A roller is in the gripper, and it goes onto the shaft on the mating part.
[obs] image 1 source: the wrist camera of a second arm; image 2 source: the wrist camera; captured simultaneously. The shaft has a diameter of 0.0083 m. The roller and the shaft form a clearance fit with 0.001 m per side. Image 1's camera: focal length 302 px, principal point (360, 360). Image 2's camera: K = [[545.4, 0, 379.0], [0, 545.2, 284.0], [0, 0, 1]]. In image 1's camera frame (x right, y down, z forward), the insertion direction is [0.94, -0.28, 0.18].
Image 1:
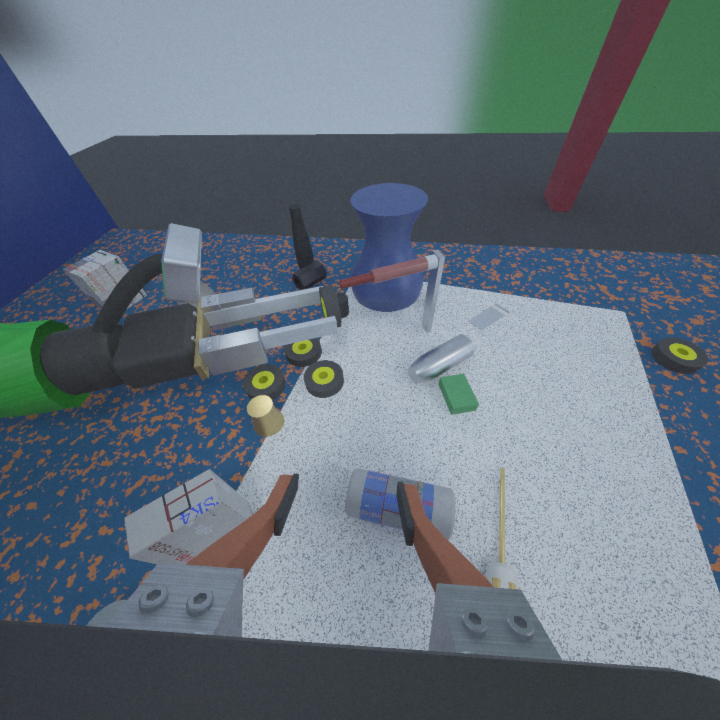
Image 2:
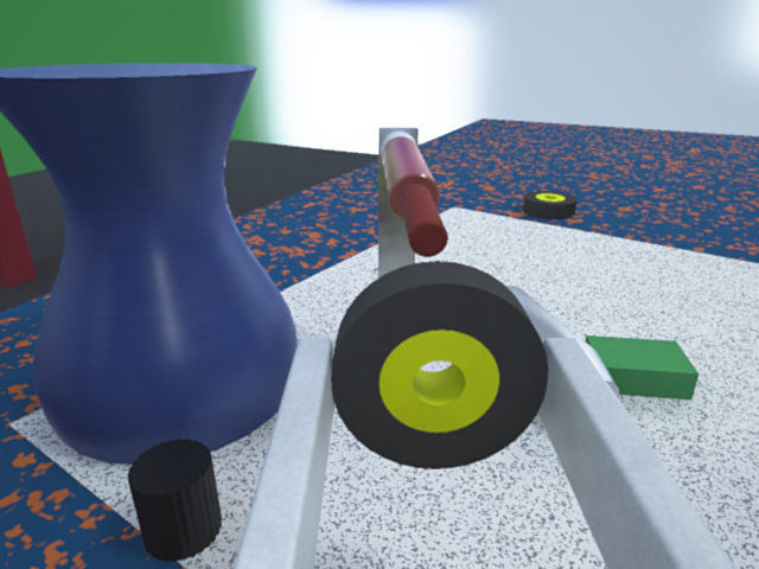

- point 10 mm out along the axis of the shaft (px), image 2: (434, 257)
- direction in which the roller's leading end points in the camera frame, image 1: [0.95, -0.24, 0.18]
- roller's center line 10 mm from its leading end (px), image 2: (437, 376)
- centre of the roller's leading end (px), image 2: (433, 351)
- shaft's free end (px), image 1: (340, 284)
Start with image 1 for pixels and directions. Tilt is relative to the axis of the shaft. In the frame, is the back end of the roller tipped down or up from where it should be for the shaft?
up
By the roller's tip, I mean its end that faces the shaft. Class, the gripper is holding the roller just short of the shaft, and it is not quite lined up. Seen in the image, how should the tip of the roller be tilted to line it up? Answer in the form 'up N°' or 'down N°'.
up 2.6°
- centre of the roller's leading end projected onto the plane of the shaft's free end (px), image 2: (429, 335)
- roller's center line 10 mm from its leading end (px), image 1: (326, 308)
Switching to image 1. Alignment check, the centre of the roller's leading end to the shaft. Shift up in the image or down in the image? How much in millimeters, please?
up, 19.0 mm
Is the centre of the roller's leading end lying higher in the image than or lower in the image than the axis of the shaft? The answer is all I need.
lower
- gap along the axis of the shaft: 6.9 mm
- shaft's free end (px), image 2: (428, 239)
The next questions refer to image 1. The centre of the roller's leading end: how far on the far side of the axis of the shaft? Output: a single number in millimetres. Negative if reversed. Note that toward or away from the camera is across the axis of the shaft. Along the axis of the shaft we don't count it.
13.6
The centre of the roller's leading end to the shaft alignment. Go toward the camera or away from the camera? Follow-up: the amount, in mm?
toward, 13.6 mm
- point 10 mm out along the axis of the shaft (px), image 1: (330, 287)
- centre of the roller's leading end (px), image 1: (336, 306)
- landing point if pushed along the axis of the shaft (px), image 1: (342, 304)
